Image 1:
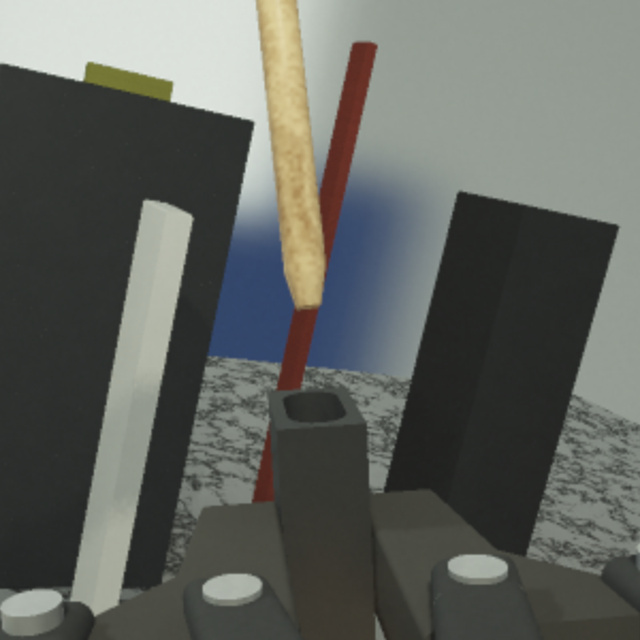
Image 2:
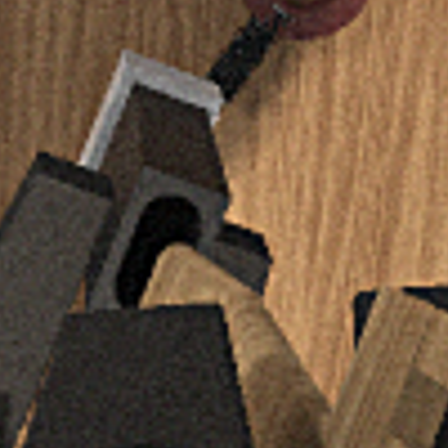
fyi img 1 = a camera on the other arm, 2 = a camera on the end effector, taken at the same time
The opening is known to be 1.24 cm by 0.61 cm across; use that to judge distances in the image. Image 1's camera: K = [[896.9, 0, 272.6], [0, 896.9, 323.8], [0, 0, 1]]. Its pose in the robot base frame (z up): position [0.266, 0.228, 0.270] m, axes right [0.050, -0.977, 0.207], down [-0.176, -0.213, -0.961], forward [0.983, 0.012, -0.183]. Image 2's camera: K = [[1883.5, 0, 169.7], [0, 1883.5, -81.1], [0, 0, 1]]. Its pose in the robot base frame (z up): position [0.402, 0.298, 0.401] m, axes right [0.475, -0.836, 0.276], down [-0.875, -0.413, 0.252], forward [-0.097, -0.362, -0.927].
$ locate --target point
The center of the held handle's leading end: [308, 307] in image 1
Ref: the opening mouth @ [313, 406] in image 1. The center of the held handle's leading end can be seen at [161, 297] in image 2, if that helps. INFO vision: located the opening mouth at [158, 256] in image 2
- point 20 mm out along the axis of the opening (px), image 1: [303, 214]
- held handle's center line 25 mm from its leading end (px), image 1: [282, 68]
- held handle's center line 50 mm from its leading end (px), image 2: [237, 382]
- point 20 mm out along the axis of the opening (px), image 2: [167, 331]
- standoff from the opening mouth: 10.6 mm
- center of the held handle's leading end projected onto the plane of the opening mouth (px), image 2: [156, 259]
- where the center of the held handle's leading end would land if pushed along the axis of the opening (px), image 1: [313, 407]
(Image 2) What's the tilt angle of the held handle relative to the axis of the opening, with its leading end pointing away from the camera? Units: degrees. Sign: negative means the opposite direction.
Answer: 13
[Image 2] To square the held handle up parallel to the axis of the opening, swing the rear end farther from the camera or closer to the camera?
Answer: farther
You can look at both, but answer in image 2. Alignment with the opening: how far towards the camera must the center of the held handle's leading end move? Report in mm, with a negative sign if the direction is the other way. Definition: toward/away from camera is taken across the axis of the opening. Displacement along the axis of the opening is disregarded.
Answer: 0.3
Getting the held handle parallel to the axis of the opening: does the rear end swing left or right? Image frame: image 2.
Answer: left
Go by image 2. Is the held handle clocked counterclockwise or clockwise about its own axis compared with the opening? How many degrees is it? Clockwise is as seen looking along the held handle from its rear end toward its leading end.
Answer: clockwise, 2°
